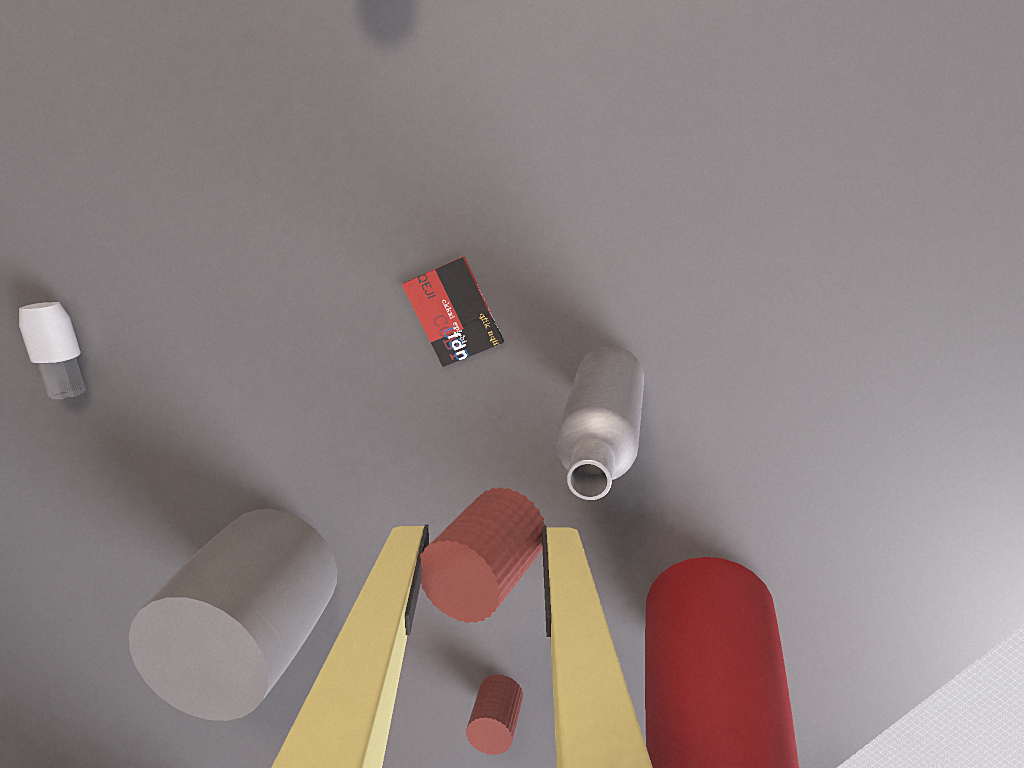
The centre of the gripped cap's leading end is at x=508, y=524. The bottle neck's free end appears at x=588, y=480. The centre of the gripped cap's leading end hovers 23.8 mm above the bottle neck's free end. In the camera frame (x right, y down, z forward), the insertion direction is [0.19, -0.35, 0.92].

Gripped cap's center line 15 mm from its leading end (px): x=477, y=559
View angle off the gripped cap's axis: 39°
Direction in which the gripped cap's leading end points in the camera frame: [0.42, -0.32, 0.85]
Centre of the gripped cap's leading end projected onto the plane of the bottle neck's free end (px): x=526, y=475
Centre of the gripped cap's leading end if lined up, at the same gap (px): x=578, y=531
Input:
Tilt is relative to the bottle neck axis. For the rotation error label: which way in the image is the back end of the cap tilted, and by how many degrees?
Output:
Left, 14°
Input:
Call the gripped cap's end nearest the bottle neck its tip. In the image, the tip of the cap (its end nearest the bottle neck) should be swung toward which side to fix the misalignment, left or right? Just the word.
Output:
left
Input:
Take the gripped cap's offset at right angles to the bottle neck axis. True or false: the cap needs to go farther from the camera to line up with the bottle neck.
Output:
False
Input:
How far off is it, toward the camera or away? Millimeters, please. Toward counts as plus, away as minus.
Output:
-4 mm
